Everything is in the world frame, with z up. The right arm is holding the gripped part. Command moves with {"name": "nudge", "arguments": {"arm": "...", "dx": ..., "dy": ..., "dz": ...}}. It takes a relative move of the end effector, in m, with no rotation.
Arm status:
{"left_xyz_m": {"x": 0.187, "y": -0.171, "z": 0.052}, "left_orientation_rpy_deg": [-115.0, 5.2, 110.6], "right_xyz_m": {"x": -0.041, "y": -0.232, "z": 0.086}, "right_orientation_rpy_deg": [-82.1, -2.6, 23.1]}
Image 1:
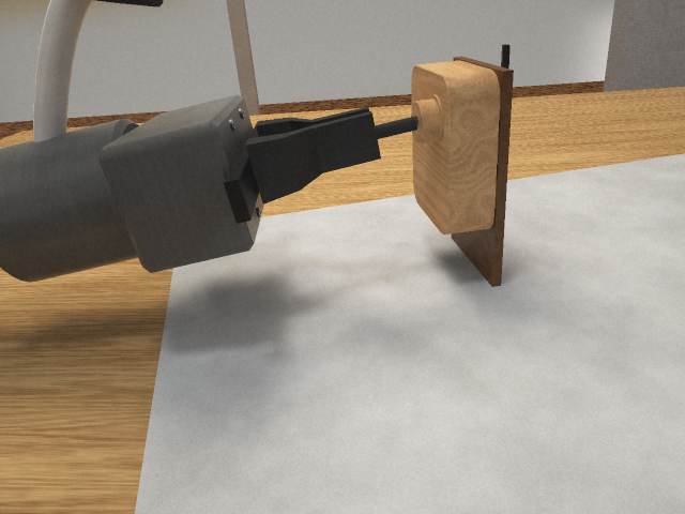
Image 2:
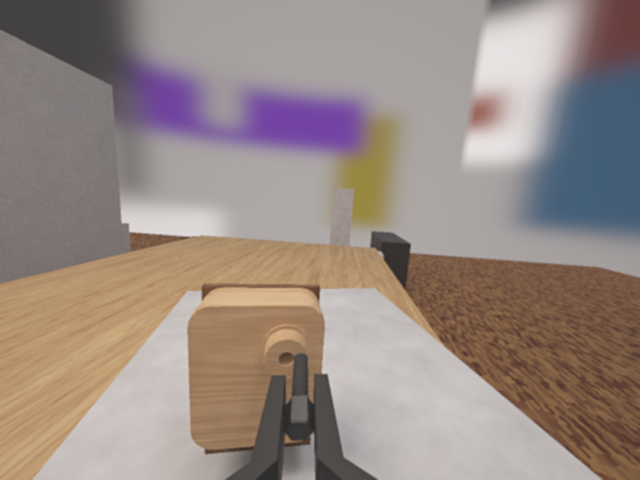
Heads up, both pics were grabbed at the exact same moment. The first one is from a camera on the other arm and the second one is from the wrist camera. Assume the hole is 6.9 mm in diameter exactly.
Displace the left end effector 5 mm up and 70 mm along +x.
{"name": "nudge", "arguments": {"arm": "left", "dx": 0.070, "dy": 0.000, "dz": 0.005}}
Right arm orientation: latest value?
[-82.1, -2.6, 23.1]
